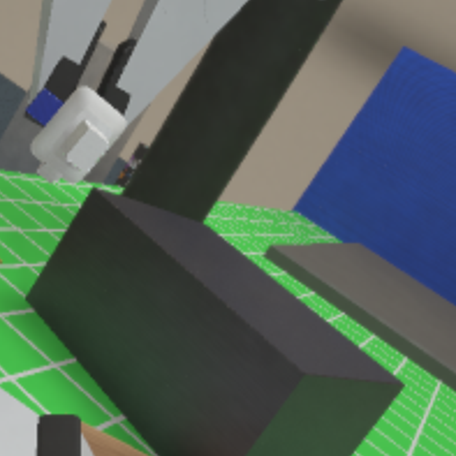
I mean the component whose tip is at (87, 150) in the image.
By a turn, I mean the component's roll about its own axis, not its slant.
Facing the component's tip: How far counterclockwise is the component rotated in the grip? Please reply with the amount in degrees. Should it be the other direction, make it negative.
-10

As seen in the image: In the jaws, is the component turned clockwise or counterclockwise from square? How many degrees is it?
10° clockwise
